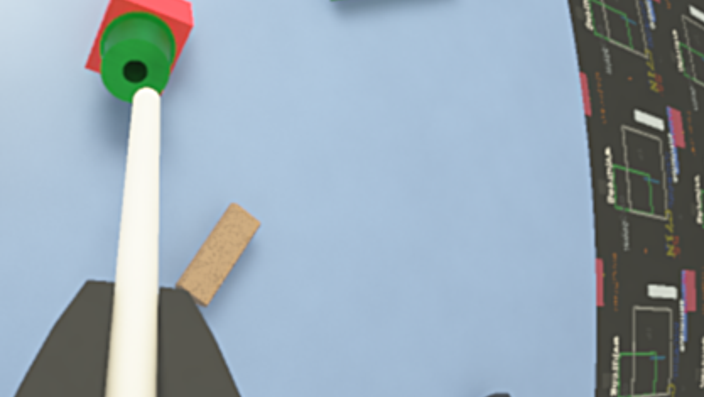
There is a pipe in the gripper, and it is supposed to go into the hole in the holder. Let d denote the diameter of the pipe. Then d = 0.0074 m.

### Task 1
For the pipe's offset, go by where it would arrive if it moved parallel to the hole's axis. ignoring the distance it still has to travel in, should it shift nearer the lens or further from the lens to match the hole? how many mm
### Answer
nearer the lens, 3 mm
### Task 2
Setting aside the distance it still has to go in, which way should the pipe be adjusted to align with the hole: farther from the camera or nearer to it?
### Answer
Nearer
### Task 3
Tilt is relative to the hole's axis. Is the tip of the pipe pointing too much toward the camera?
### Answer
No
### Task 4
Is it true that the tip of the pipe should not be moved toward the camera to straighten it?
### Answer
No
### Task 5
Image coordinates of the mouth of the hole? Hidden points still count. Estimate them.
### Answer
[135, 71]
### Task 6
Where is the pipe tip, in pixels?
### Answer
[146, 100]
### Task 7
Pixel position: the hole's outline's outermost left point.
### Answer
[122, 70]
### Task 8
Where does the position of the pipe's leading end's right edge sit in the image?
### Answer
[159, 102]
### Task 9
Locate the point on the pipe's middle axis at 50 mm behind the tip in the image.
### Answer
[141, 183]
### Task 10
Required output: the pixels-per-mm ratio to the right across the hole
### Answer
3.4
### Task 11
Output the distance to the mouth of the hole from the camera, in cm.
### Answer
20.8 cm
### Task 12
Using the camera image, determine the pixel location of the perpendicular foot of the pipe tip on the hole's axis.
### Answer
[133, 89]
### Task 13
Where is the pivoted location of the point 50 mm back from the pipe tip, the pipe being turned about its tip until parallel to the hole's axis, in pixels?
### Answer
[140, 193]
